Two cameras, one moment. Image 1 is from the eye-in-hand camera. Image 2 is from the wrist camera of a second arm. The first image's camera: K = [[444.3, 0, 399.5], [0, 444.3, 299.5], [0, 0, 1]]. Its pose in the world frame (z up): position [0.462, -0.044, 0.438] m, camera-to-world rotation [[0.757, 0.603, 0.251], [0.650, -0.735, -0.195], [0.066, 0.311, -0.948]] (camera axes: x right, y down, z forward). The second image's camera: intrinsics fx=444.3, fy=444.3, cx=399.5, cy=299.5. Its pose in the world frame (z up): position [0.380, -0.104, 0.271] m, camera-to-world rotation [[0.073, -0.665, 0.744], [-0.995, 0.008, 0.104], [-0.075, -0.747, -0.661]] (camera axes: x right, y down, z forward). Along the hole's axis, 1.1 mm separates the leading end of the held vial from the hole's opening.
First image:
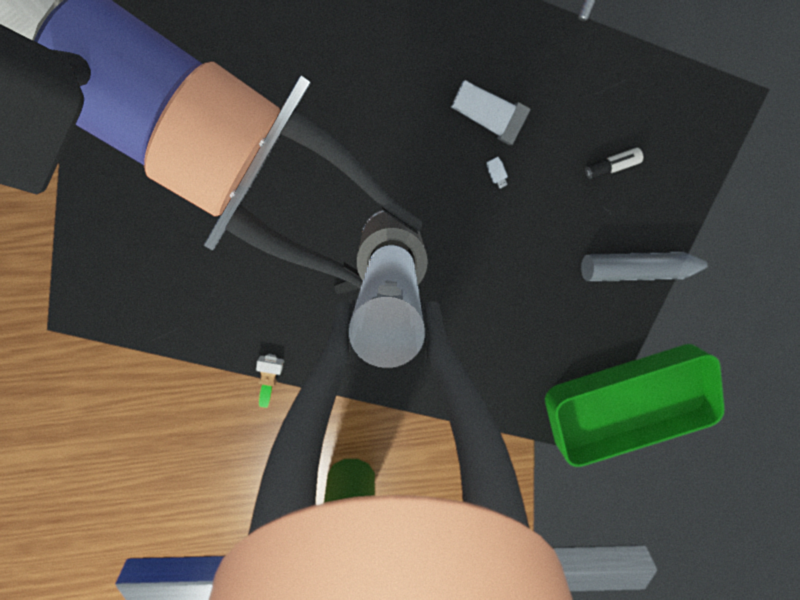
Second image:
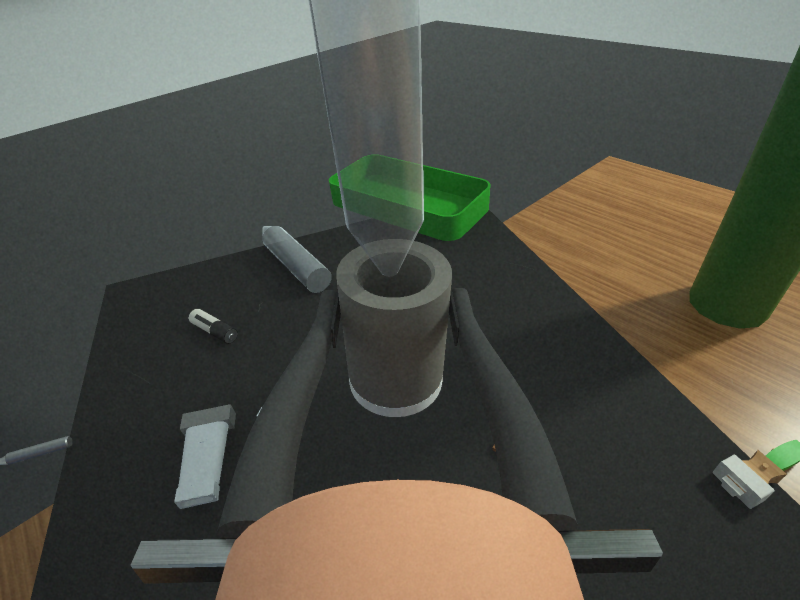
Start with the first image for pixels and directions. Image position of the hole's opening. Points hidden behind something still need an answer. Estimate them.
[392, 262]
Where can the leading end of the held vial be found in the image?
[391, 260]
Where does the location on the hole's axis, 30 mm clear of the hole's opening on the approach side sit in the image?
[392, 278]
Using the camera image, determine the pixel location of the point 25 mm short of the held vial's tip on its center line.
[391, 269]
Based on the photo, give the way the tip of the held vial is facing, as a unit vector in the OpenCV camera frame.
[0.00, -0.29, 0.96]
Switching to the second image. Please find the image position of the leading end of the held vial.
[389, 270]
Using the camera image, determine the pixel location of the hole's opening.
[394, 270]
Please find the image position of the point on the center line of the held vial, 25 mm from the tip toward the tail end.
[384, 215]
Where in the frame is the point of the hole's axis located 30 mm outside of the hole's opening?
[393, 200]
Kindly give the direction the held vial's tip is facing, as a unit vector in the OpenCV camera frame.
[0.05, 0.70, 0.71]
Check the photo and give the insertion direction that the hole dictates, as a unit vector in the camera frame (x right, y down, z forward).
[0.00, 0.75, 0.66]
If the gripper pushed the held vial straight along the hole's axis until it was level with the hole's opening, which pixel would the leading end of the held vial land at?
[389, 273]
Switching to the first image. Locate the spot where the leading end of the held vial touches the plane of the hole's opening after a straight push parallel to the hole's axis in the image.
[391, 259]
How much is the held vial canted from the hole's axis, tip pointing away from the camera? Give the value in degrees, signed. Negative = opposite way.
5
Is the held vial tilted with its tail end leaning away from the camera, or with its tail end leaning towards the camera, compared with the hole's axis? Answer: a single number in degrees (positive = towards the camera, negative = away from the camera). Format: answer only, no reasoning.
5
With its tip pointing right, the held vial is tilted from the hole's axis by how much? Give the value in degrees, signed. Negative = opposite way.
1
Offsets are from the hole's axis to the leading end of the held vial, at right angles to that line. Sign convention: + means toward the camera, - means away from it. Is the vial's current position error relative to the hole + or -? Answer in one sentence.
The error is +.
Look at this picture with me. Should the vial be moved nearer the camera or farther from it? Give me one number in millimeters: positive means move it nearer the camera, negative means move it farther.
-2.2 mm
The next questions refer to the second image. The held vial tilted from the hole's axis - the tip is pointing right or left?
Right
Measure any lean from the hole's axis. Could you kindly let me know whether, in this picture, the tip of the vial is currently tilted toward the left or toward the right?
The tip is tilted toward the right.
